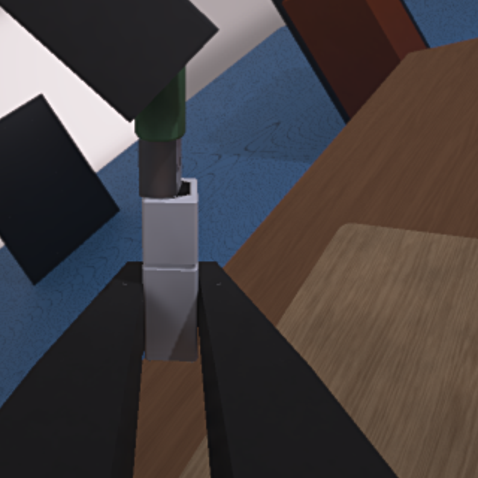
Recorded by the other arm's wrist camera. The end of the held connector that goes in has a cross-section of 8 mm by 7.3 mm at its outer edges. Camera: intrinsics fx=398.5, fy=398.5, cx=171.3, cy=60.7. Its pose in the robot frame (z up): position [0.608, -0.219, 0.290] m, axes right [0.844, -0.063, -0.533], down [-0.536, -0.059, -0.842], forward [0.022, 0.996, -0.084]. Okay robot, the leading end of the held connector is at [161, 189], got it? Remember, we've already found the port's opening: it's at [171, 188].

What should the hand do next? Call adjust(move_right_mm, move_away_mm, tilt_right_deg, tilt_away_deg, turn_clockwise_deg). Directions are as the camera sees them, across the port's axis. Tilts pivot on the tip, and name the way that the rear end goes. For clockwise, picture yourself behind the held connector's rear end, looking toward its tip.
adjust(1.9, 1.4, 0, 2, -7)

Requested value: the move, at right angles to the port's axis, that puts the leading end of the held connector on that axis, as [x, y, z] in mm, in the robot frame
[1.7, 1.3, -1.0]

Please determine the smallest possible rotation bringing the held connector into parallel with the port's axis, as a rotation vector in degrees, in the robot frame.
[-2, 0, 1]

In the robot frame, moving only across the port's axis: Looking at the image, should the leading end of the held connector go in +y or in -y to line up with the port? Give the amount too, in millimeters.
+y, 1.3 mm

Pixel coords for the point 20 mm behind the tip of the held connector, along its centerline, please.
[160, 94]

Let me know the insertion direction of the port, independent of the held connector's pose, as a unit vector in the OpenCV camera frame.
[0.01, 0.99, 0.10]

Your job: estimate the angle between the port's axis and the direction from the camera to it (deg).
66 degrees

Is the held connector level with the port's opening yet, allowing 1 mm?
Yes

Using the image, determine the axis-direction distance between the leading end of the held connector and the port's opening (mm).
0.3 mm

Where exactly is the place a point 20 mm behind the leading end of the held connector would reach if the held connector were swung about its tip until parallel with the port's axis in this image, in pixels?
[160, 93]

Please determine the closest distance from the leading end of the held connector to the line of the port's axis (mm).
2.4 mm
